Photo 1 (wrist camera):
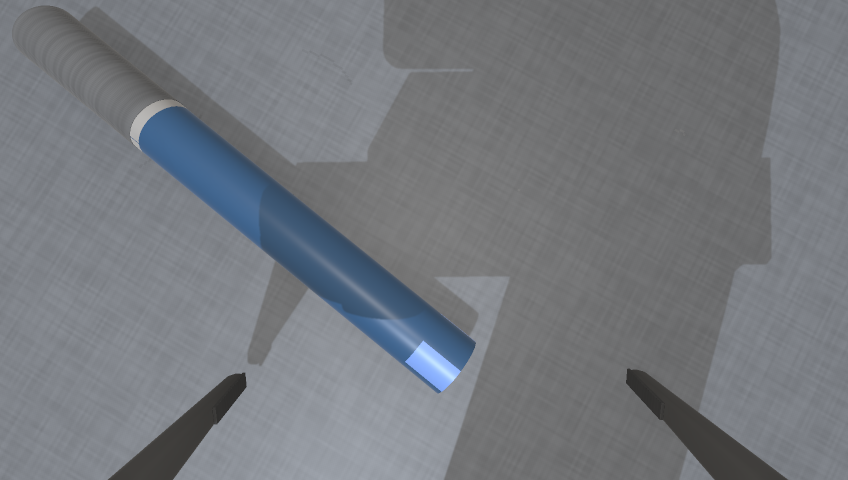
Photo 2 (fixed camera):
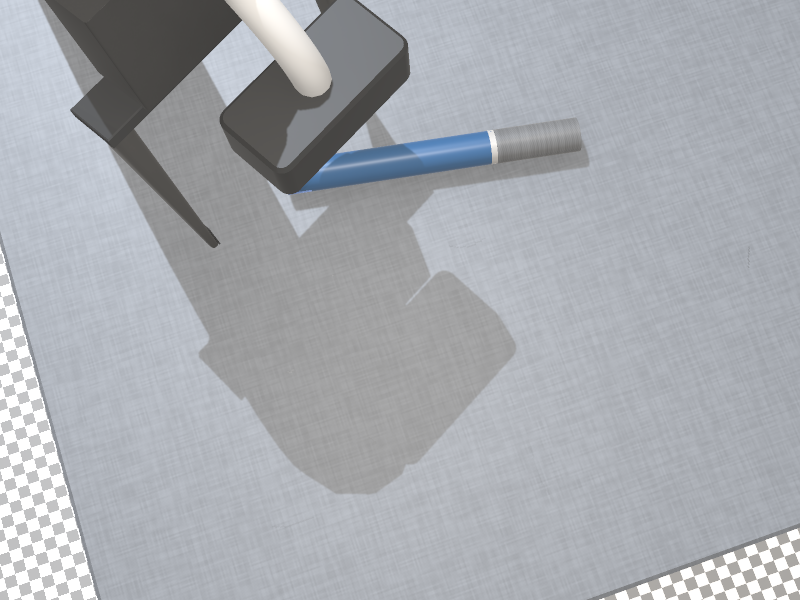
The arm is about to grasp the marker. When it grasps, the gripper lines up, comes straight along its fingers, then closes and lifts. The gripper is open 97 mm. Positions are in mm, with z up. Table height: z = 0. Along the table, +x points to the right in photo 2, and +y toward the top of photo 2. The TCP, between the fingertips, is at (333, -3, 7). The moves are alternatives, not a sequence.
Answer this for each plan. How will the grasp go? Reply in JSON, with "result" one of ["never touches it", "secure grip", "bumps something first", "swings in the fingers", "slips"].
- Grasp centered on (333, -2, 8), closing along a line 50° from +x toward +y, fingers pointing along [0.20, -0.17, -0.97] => {"result": "slips"}
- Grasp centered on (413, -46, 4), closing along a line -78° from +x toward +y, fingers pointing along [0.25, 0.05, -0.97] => {"result": "bumps something first"}
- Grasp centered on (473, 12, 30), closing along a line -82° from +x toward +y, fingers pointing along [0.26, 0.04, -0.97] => {"result": "never touches it"}
